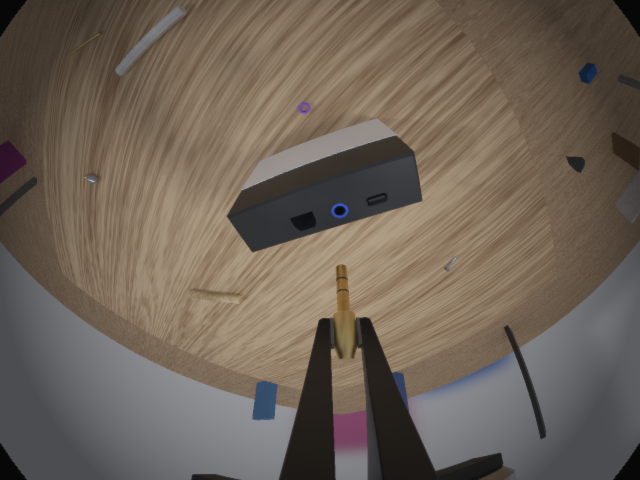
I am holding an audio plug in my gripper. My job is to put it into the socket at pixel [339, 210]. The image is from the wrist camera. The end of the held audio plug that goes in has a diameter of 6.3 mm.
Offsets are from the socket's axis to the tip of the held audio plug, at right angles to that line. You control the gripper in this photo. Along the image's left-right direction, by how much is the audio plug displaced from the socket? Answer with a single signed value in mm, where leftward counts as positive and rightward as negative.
+2.4 mm

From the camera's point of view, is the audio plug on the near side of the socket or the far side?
The far side.

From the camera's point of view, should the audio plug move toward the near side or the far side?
Toward the near side.

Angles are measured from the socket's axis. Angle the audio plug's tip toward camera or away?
away

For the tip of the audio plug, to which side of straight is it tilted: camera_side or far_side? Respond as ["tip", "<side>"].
["tip", "camera_side"]

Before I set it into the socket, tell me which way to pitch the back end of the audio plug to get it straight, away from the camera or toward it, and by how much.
Toward the camera by 8.6°
